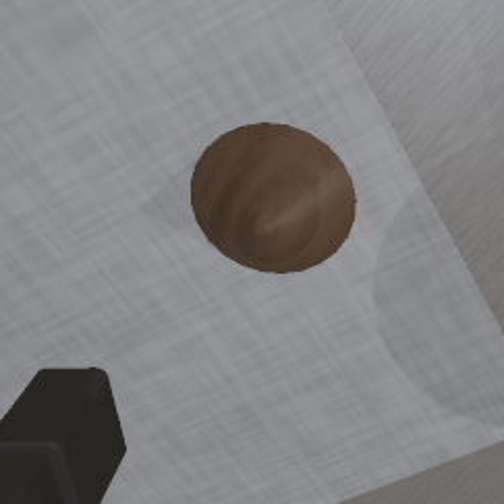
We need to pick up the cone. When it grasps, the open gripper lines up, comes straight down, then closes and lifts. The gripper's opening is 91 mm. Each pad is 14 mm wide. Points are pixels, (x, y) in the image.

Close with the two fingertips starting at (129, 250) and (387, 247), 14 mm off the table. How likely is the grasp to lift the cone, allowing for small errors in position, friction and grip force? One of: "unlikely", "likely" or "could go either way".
unlikely
